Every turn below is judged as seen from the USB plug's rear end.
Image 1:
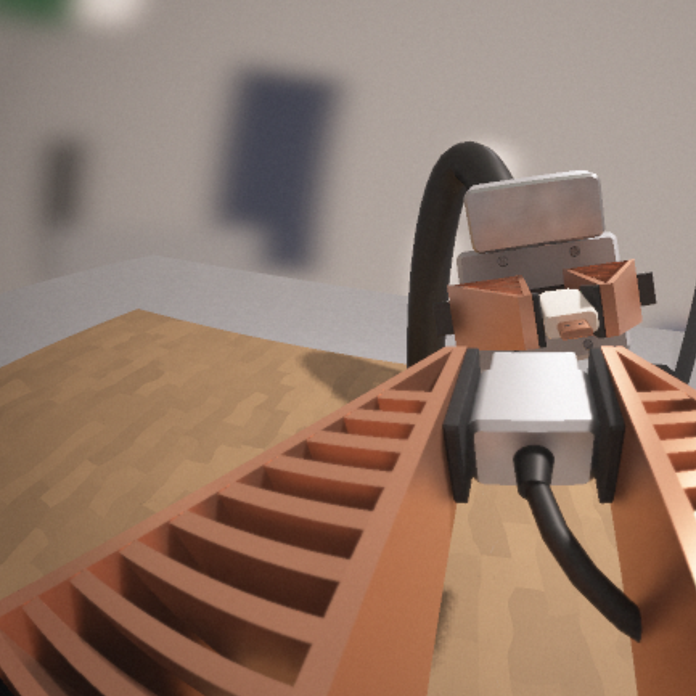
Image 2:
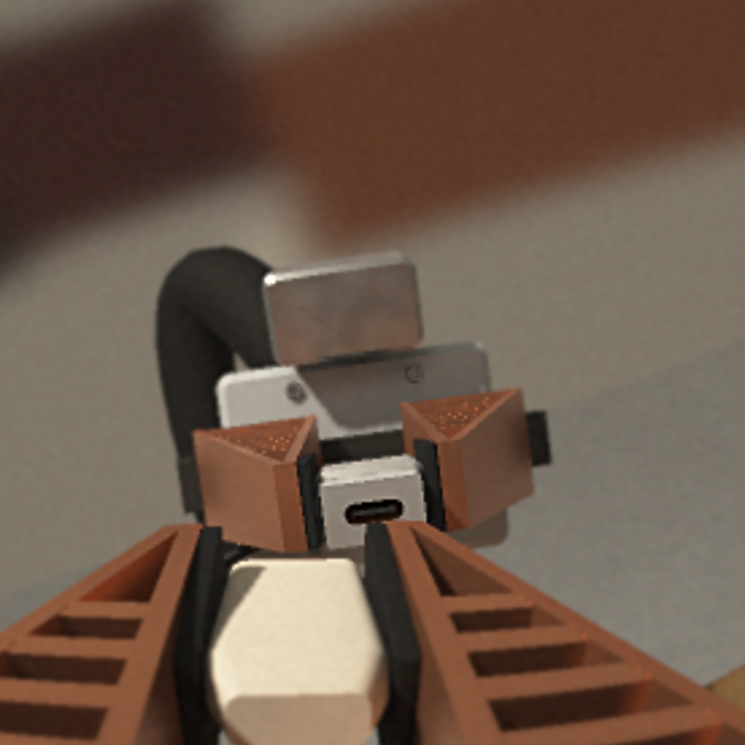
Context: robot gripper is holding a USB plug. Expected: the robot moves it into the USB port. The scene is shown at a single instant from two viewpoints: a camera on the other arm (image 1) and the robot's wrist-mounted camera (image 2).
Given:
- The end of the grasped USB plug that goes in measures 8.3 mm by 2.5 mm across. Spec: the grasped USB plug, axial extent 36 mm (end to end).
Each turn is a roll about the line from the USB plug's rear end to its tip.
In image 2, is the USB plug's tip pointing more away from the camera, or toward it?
away
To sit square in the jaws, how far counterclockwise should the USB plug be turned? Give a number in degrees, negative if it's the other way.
0
